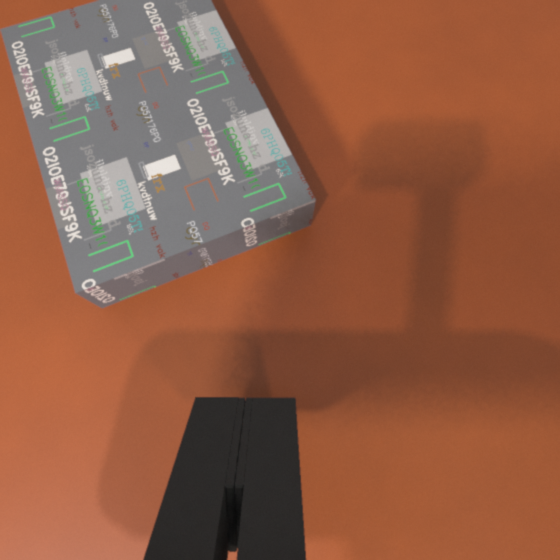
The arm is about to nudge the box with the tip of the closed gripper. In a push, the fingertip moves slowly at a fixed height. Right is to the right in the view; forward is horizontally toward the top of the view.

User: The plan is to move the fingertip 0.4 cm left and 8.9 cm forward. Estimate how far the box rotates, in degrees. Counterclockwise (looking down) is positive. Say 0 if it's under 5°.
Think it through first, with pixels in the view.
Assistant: The push goes from [246, 425] to [242, 178].
In the view, it goes mostly up.
The center of mass is at [153, 125]. Projected to the push's height, it's at [148, 115].
The push's line passes right of the center of mass.
Pushing up, right of the center of mass, turns it counterclockwise.
Answer: 10

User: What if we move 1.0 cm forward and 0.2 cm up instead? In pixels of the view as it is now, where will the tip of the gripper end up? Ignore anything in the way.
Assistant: [246, 393]

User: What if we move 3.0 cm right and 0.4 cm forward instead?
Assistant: [341, 410]
